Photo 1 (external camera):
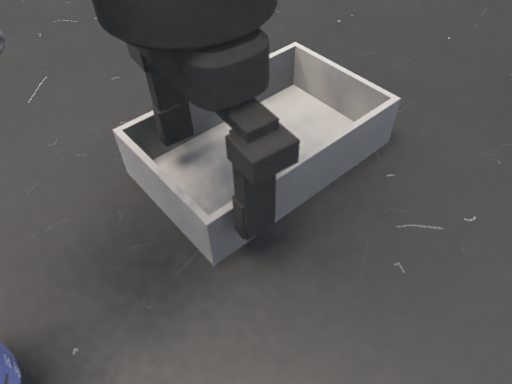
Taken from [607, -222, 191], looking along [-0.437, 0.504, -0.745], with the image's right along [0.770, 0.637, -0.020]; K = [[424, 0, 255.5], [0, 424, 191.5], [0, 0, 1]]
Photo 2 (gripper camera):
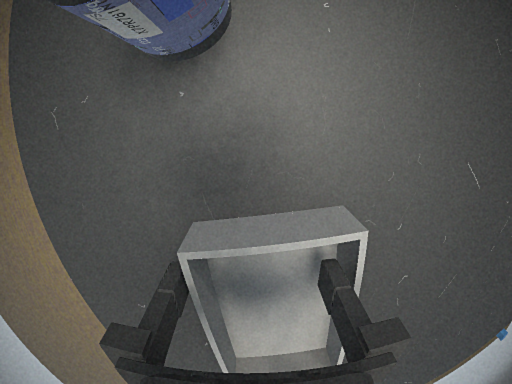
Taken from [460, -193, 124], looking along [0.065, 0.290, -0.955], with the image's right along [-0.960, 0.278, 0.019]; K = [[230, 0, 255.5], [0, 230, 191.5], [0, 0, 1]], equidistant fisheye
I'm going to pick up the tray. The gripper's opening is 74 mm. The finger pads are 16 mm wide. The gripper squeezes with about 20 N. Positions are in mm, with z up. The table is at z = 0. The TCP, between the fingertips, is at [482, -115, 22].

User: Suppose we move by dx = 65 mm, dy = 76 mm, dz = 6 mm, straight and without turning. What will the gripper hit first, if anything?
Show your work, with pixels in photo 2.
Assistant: Path of the gripper's tip: [253, 276] to [201, 364]
Height above the table: 22 mm to 28 mm
Nothing is in the way.
Answer: Nothing

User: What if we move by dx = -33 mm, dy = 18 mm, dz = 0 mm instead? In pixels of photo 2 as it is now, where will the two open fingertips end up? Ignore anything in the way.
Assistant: [254, 288] and [372, 277]

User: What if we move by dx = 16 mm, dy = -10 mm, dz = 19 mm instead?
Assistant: [146, 287] and [294, 290]

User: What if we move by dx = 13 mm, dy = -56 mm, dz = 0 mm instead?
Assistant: [126, 191] and [271, 189]

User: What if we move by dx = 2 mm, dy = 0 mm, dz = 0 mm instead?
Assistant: [185, 275] and [316, 273]

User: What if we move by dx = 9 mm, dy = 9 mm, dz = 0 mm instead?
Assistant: [182, 289] and [306, 288]

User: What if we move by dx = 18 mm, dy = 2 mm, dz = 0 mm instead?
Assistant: [163, 281] and [289, 283]

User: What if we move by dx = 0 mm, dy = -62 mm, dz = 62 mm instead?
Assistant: [50, 226] and [351, 230]
